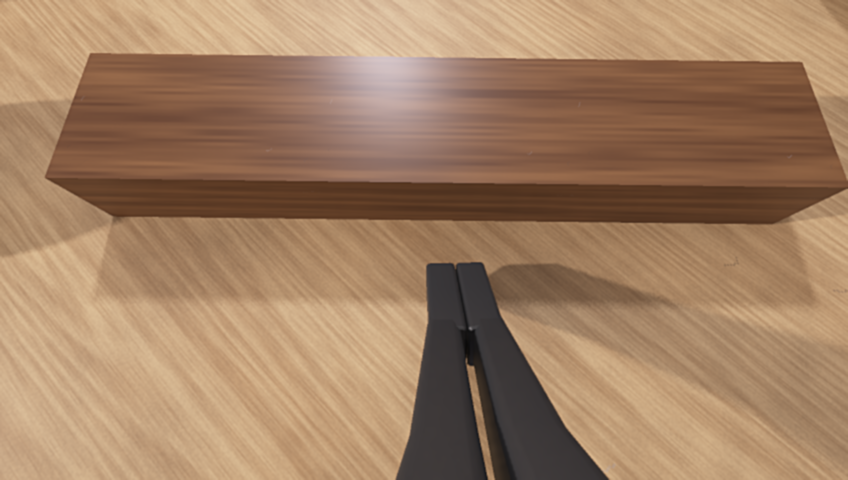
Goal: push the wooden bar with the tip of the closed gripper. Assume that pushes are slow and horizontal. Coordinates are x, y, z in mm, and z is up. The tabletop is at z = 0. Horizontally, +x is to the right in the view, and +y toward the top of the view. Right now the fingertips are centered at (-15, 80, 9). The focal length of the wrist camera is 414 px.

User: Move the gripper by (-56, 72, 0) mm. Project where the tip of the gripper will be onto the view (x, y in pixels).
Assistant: (283, 74)

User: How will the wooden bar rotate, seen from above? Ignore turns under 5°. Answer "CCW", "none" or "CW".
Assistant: CW

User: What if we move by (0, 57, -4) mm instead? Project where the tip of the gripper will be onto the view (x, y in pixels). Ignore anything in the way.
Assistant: (449, 117)

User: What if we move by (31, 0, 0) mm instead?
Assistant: (564, 279)

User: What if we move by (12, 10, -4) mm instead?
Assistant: (494, 251)
